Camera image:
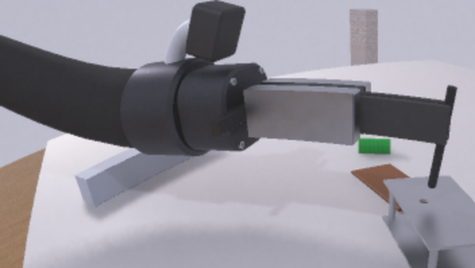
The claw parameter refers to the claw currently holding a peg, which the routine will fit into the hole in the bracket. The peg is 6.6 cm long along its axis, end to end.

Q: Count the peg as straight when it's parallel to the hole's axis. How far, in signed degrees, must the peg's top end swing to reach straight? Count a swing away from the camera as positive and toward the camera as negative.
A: +4°
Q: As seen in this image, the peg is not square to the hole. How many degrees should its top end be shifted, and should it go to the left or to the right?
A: 6 degrees, to the left
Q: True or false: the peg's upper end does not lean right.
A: false
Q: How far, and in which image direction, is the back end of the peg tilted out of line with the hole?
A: 6° to the right
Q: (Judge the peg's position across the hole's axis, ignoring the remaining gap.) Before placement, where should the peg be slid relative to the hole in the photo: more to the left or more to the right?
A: It should be slid more to the left.
